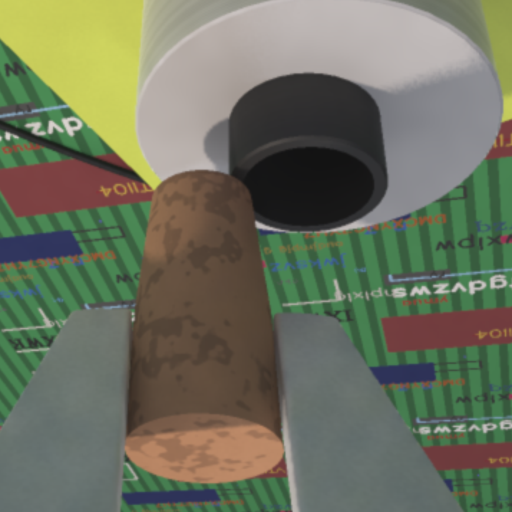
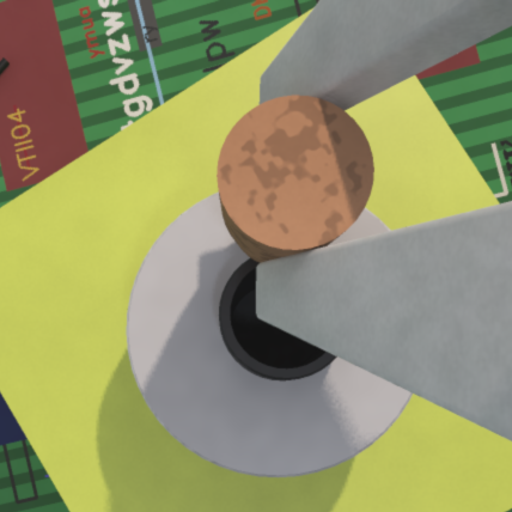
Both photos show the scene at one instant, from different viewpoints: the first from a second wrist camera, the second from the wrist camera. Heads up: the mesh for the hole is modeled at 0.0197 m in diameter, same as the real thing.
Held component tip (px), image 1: [201, 201]
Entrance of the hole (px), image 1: [307, 188]
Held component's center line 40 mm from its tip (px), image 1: [203, 448]
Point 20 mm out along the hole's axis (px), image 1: [314, 302]
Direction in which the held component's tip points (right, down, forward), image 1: [0.06, -0.75, 0.66]
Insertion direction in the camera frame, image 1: [0.09, -0.76, 0.65]
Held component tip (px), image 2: [275, 222]
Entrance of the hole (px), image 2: [285, 313]
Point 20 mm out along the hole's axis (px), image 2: [293, 302]
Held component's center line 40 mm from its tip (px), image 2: [294, 172]
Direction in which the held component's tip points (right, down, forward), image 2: [0.11, 0.01, 0.99]
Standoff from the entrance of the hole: 1.5 mm
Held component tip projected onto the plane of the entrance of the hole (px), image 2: [275, 224]
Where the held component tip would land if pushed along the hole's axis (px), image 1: [201, 193]
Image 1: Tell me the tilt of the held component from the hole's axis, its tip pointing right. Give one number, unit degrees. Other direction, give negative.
-1
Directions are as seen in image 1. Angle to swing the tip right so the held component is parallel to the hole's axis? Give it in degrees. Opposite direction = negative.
1
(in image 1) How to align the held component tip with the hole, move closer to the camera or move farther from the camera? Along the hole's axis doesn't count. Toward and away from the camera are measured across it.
Closer
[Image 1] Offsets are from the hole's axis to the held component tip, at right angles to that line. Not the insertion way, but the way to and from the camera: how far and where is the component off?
0.9 mm too far from the camera
